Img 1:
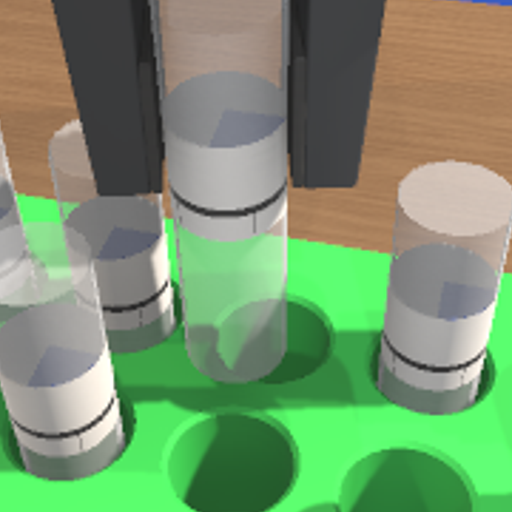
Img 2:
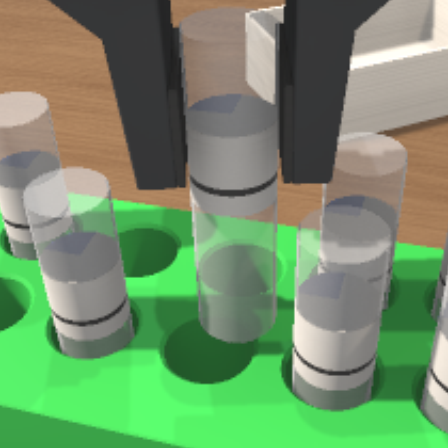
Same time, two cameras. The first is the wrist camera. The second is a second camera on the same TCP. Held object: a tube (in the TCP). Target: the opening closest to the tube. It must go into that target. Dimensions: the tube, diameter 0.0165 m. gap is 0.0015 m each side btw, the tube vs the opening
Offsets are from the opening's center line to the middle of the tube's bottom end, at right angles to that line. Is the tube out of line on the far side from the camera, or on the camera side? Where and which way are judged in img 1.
On the camera side, 5.1 mm.

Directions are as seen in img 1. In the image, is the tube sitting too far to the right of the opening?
No

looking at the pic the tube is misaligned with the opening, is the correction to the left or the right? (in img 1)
to the right

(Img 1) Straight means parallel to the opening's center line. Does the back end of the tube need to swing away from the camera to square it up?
Yes

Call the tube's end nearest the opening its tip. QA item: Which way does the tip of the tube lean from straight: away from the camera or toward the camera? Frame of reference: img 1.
The tip leans 2.3° away from the camera.
